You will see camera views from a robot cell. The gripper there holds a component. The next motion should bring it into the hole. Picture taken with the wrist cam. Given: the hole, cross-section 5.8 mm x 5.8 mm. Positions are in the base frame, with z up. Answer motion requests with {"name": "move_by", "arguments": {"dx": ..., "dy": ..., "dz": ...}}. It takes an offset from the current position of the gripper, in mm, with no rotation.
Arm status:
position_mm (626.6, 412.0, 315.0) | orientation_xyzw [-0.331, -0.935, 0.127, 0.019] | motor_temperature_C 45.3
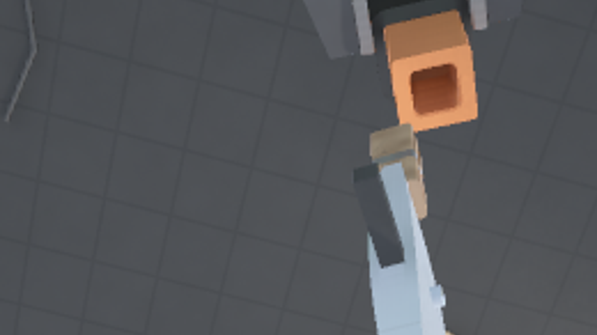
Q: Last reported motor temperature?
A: 45.3 C
